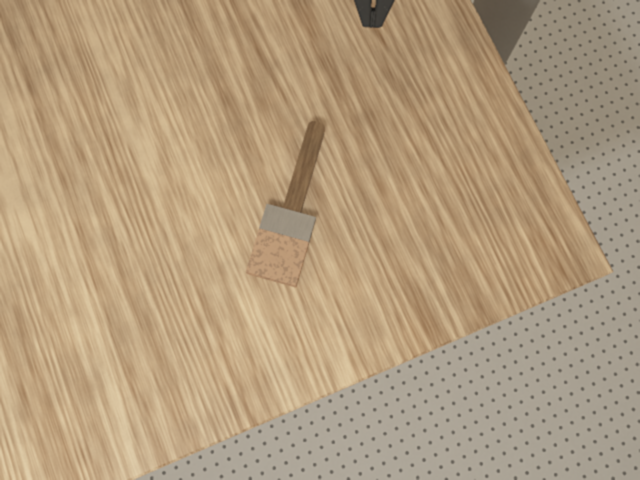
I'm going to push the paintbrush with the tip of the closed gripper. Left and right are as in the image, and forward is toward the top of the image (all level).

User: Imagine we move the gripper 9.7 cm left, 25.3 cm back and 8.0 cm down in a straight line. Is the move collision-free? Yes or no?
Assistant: Yes
